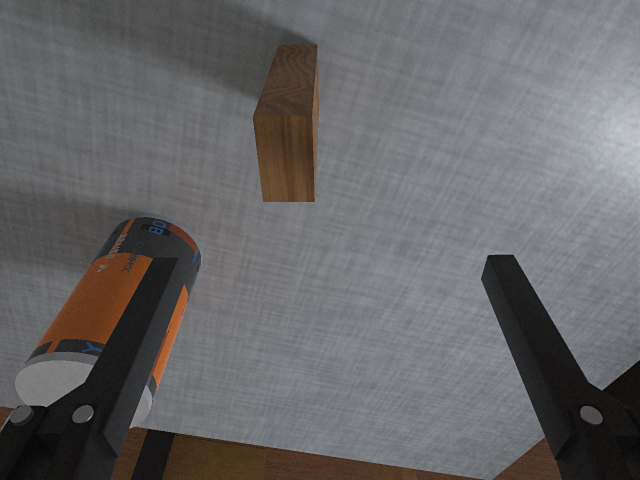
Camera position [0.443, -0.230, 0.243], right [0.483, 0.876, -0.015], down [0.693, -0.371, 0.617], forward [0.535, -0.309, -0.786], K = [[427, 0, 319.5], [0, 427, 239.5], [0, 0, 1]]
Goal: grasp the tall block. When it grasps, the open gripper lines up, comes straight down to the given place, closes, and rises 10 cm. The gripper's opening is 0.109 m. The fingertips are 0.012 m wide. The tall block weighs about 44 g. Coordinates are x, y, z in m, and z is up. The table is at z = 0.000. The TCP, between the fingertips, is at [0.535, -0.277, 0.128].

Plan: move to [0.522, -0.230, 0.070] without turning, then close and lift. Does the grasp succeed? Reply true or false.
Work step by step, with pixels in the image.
Open fingertips: [285, 118] and [547, 113]
Their height above the table: 0.070 m
Way in: a finger hits the tall block at [279, 162].
Answer: false
